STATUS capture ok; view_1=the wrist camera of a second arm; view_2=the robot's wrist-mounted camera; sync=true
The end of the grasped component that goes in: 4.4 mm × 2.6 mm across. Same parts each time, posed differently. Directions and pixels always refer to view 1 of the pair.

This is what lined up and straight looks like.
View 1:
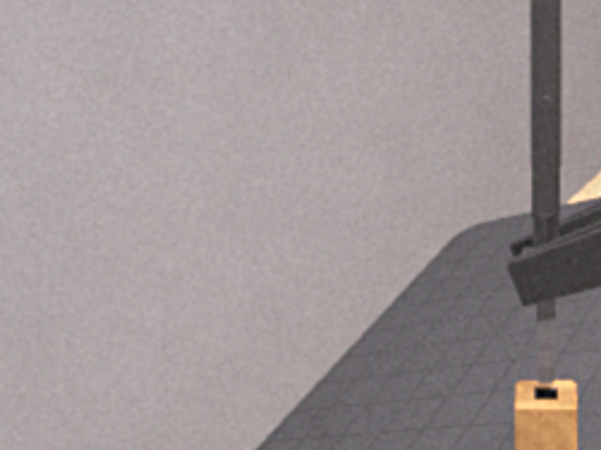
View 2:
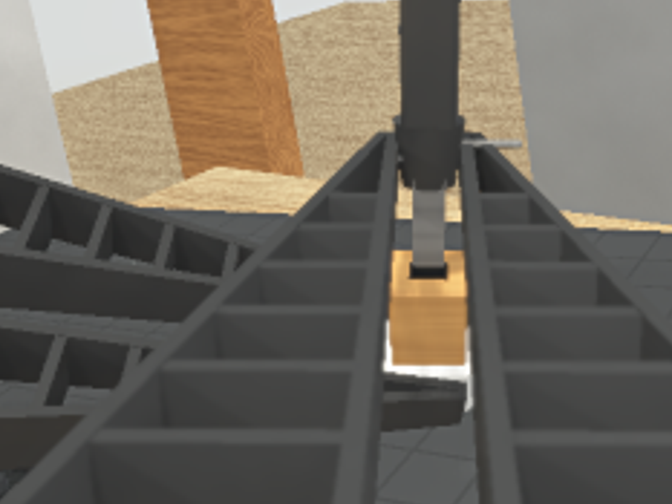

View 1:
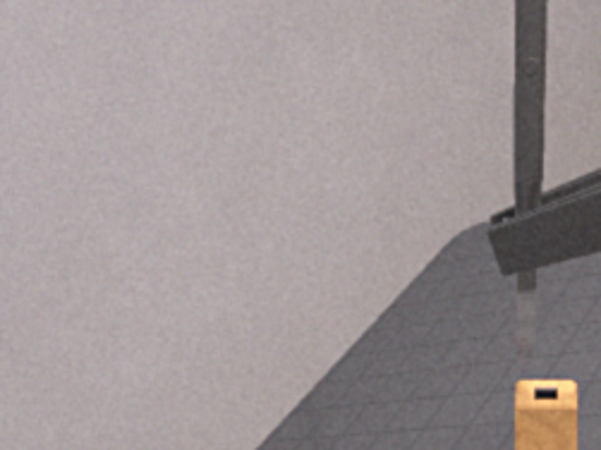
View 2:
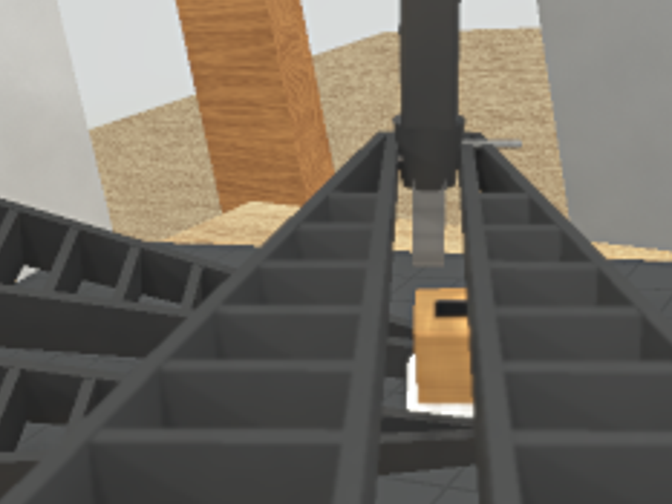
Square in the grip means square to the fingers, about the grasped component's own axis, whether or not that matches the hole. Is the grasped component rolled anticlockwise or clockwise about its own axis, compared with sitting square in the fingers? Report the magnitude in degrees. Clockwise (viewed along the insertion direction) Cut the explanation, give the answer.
0 degrees
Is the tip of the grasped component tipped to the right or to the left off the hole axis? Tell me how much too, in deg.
1 degree left
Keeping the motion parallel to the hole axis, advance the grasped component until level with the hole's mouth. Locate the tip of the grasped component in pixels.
(525, 401)

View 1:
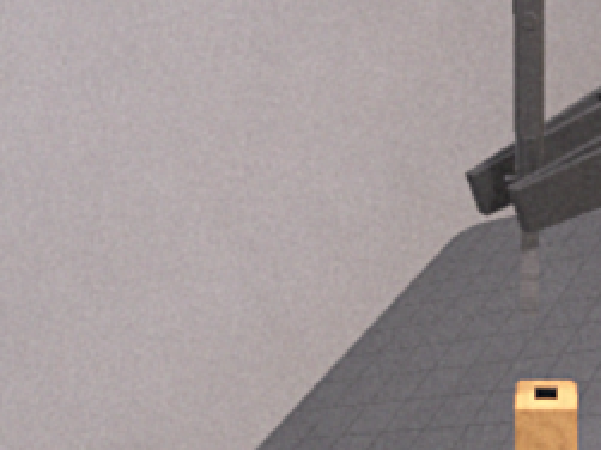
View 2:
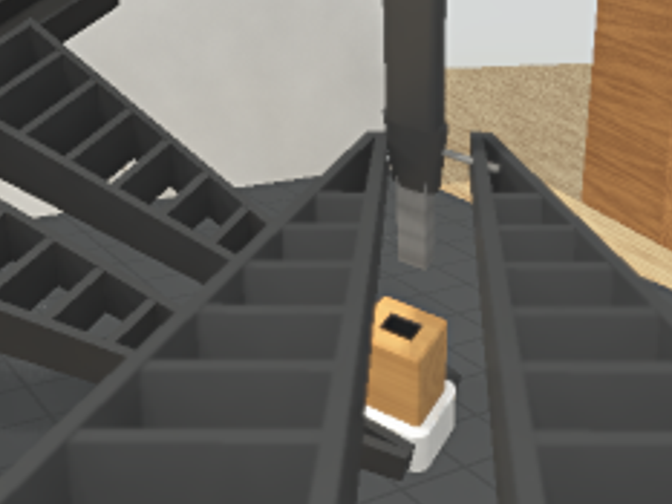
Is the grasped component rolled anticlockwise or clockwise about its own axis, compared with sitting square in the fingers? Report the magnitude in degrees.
27 degrees clockwise
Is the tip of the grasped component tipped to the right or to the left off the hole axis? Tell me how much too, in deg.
0 degrees
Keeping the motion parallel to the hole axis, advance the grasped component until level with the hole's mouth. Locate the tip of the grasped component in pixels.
(530, 390)

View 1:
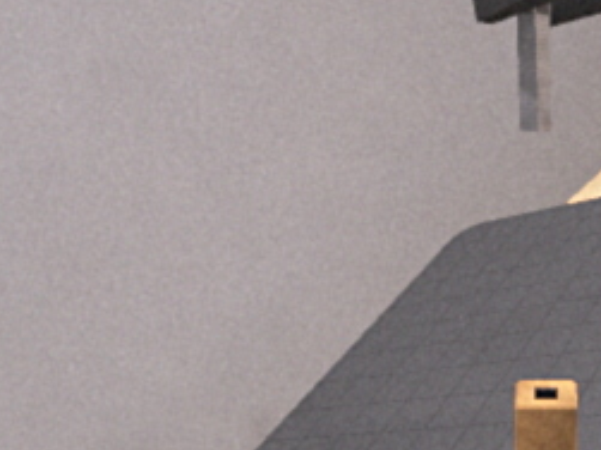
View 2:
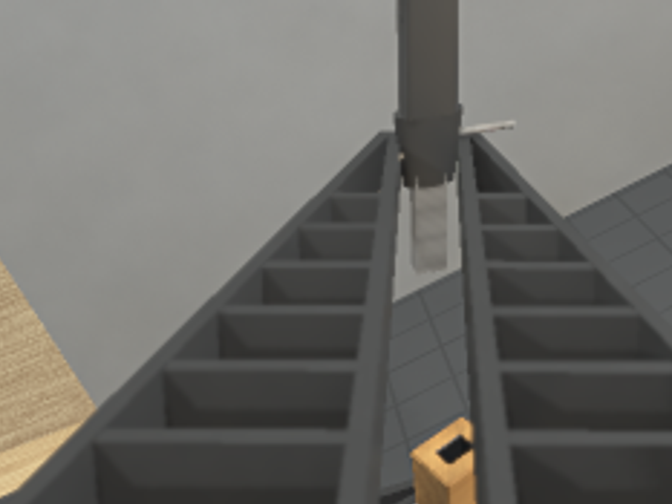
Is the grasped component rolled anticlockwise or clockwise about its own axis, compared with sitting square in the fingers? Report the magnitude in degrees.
17 degrees anticlockwise
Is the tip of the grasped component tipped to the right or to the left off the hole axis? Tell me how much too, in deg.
1 degree right
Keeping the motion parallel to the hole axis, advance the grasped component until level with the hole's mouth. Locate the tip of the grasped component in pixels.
(537, 396)

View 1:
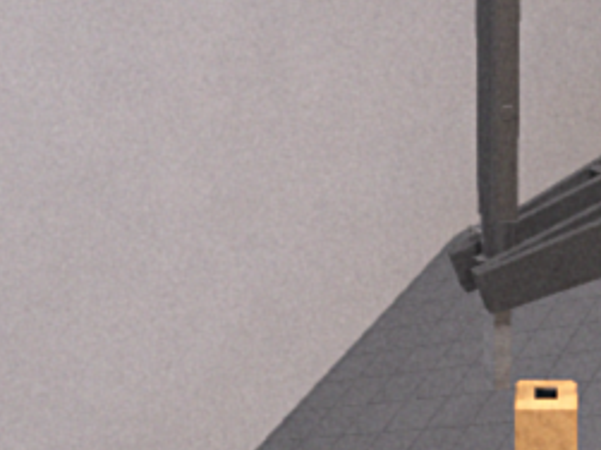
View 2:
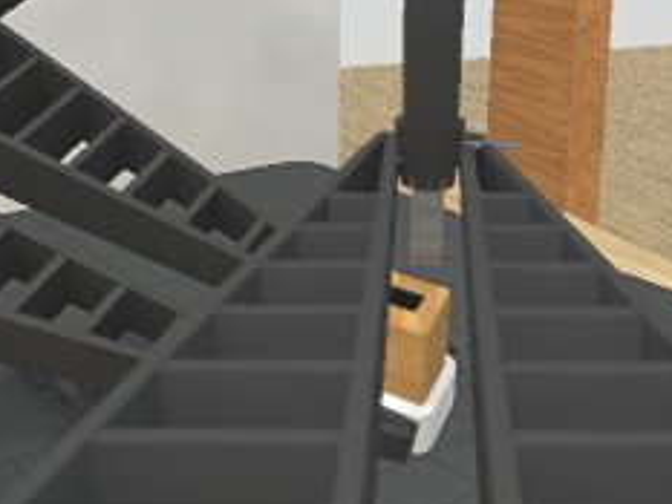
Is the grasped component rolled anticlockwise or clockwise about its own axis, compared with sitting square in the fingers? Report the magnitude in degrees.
0 degrees
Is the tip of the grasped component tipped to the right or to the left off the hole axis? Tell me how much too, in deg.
1 degree left
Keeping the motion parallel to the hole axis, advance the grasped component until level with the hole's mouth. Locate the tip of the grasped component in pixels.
(497, 392)

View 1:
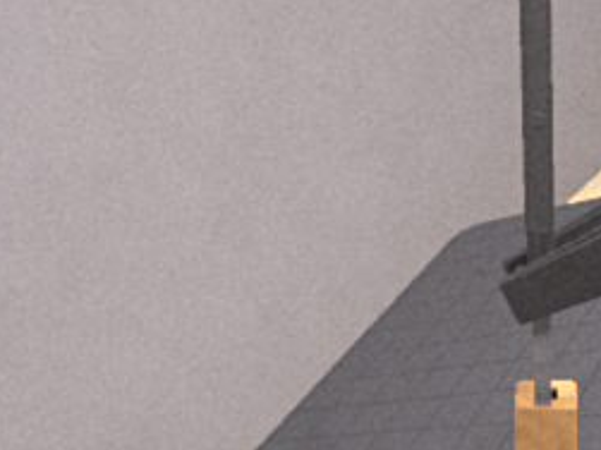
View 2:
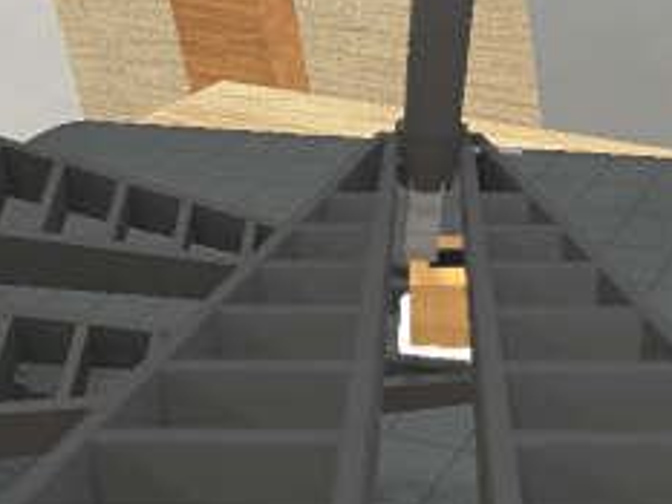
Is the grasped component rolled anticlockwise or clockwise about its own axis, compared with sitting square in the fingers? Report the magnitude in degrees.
0 degrees
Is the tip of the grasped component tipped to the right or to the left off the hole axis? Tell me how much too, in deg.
1 degree right
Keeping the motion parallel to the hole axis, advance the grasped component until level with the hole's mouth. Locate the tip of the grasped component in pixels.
(543, 402)
